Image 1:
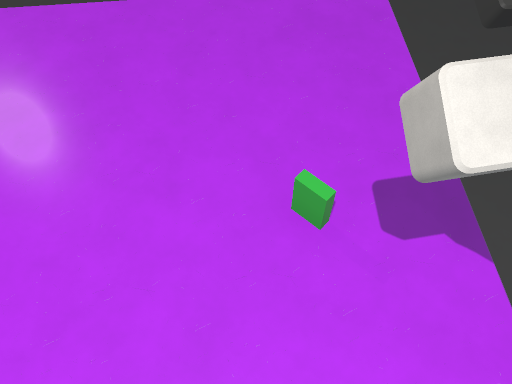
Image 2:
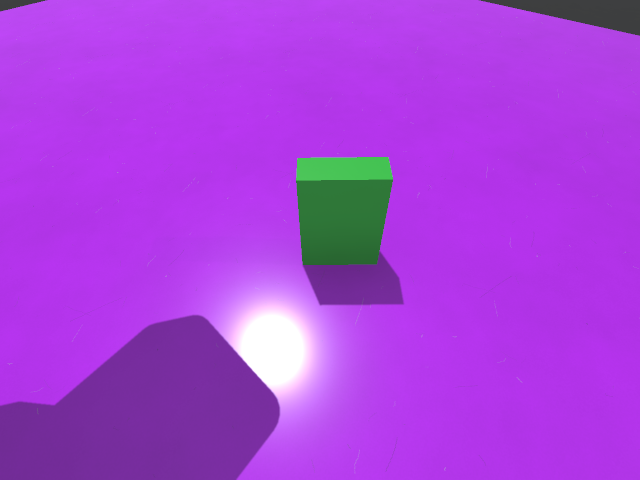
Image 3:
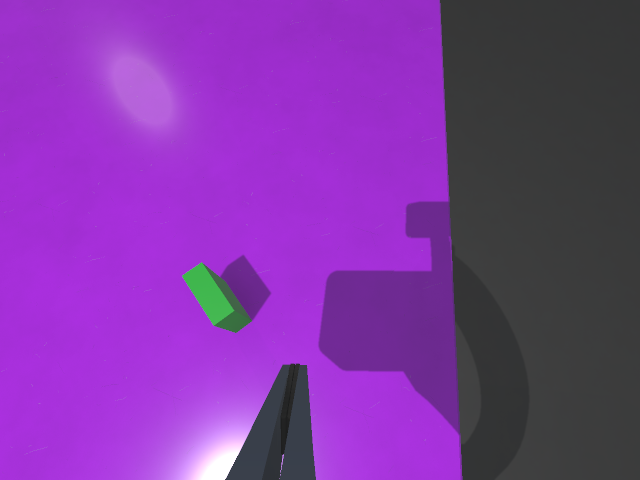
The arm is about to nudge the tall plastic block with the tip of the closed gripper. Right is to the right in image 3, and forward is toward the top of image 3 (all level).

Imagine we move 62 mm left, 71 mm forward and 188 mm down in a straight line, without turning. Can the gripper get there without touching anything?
No
